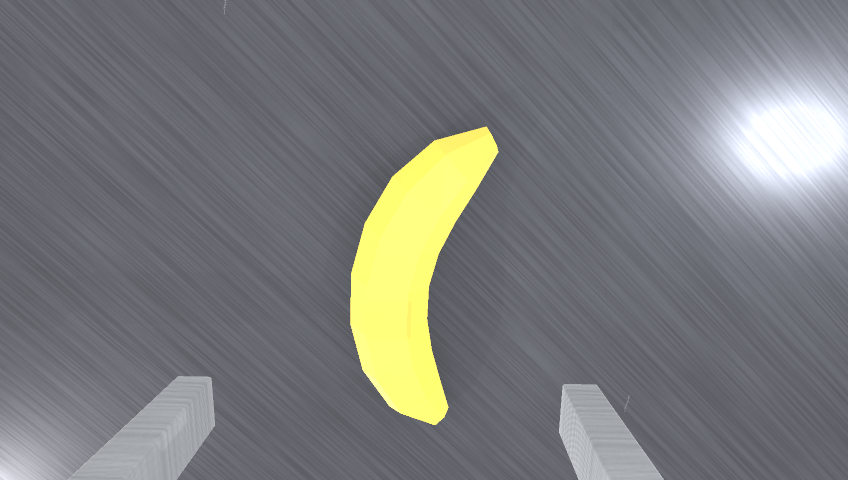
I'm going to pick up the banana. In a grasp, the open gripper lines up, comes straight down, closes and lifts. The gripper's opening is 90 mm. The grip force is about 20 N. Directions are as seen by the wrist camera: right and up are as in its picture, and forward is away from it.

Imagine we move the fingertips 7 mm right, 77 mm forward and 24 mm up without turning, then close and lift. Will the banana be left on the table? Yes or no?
No

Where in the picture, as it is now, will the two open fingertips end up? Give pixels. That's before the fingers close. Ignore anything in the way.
(306, 284) and (529, 288)

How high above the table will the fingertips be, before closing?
9 mm

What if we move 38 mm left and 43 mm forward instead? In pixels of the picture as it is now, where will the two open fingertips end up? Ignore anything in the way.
(150, 363) and (414, 368)

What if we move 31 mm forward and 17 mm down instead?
(251, 427) and (535, 433)
